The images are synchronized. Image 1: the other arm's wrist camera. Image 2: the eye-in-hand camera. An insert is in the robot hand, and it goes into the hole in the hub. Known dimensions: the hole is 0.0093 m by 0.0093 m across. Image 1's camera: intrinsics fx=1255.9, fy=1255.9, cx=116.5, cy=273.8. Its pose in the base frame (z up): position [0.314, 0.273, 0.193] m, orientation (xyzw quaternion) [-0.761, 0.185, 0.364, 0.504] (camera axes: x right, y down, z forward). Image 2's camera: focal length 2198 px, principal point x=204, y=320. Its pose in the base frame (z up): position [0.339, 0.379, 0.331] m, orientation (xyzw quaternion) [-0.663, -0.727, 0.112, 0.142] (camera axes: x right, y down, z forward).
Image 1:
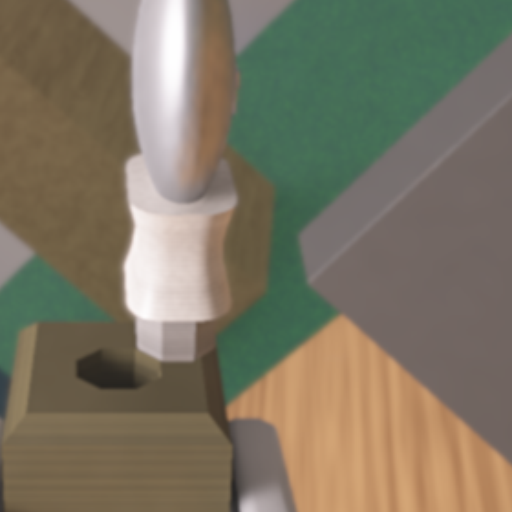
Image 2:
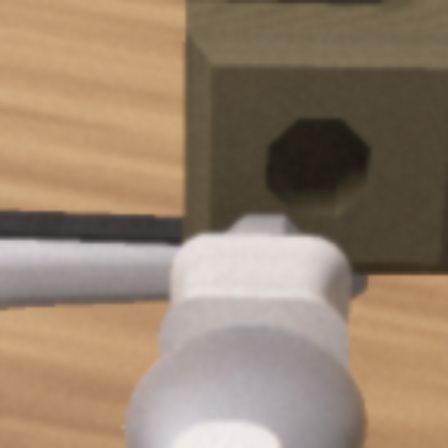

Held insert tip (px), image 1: x=175, y=341
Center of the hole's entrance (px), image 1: x=118, y=368
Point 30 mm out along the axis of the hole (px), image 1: x=118, y=104
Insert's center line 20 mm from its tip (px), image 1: x=180, y=164
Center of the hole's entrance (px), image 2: x=318, y=167
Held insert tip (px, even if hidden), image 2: x=265, y=255
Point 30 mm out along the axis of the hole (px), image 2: x=333, y=322
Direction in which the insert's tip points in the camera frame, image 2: [0.07, -0.46, 0.89]
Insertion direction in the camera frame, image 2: [0.01, -0.46, 0.89]
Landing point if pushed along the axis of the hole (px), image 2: x=263, y=227
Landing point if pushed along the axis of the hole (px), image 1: x=174, y=389
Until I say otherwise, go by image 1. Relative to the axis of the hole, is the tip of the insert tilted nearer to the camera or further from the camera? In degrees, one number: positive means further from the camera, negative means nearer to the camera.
4
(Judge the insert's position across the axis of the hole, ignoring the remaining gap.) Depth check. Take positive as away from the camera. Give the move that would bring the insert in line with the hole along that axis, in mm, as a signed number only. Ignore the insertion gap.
+4.5
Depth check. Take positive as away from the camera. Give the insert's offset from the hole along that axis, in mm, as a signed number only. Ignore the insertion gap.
-4.5
